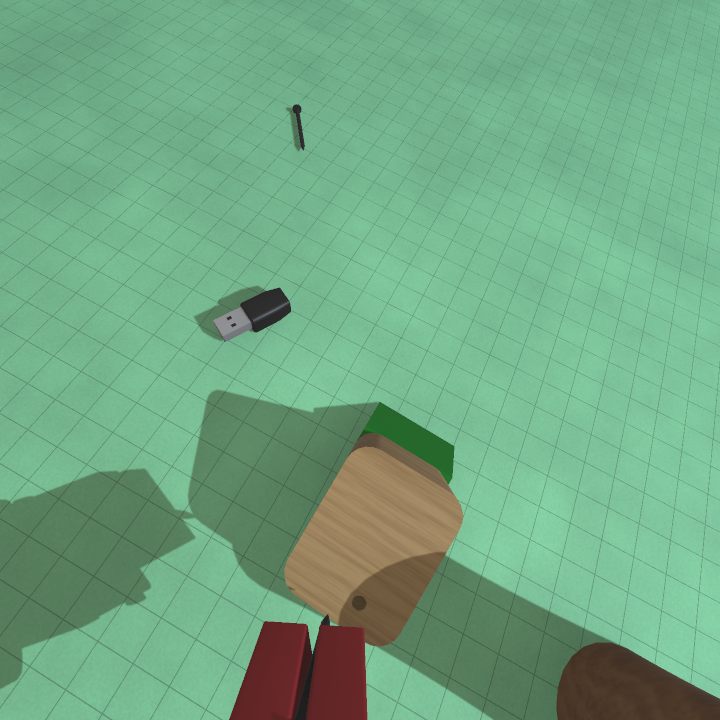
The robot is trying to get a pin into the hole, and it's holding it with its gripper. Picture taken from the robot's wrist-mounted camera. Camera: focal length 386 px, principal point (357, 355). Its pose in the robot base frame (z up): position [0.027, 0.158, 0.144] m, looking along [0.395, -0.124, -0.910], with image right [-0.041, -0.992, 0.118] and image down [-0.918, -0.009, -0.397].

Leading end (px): (327, 614)
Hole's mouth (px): (359, 603)
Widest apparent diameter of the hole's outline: 15 px
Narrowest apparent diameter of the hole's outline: 14 px
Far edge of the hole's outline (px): (357, 610)
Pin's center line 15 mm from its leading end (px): (315, 664)
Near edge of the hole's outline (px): (360, 596)
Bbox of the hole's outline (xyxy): [352, 596, 365, 610]
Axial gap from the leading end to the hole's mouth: 6.5 mm
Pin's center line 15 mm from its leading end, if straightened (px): (316, 659)
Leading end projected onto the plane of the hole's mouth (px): (331, 599)
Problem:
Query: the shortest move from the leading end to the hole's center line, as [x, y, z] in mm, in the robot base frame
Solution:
[-1.1, -6.8, 1.1]
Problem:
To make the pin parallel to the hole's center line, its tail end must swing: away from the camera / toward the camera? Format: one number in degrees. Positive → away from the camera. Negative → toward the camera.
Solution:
-3.7
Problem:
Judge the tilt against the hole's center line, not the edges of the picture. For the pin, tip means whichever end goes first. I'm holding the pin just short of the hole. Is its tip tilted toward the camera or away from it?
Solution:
Toward the camera.
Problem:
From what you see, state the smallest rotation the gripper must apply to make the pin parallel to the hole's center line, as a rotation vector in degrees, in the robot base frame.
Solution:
[1, 4, -1]
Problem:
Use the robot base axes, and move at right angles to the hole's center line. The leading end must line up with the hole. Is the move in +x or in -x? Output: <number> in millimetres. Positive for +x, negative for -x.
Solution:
-1.1
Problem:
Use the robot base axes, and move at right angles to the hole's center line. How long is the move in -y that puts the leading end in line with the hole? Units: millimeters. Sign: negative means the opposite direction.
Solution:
6.8
